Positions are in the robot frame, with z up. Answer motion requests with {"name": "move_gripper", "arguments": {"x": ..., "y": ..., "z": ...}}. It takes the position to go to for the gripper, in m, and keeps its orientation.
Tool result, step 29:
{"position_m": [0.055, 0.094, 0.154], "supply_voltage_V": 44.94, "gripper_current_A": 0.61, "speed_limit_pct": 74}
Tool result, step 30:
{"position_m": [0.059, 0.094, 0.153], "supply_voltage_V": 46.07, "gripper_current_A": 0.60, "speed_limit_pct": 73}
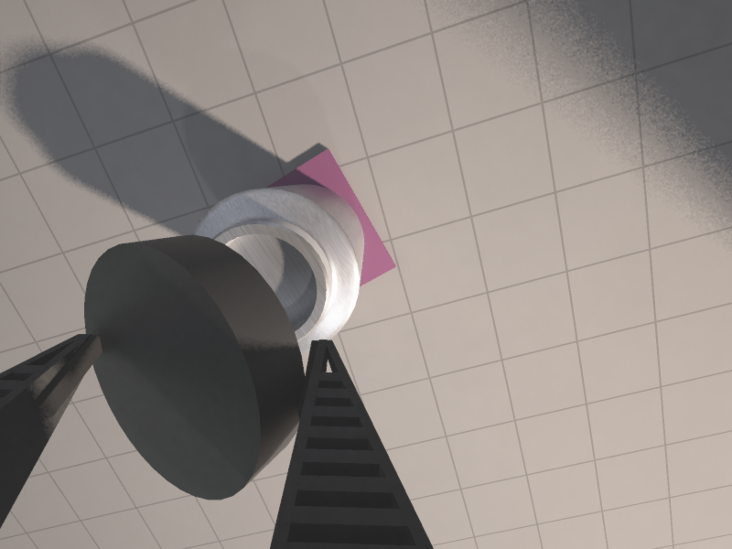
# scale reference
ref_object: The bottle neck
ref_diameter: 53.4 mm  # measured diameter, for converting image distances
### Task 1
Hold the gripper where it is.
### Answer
{"name": "move_gripper", "arguments": {"x": 0.059, "y": 0.094, "z": 0.153}}
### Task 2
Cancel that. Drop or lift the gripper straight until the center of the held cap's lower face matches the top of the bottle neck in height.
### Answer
{"name": "move_gripper", "arguments": {"x": 0.059, "y": 0.094, "z": 0.102}}
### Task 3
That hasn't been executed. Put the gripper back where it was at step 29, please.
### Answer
{"name": "move_gripper", "arguments": {"x": 0.055, "y": 0.094, "z": 0.154}}
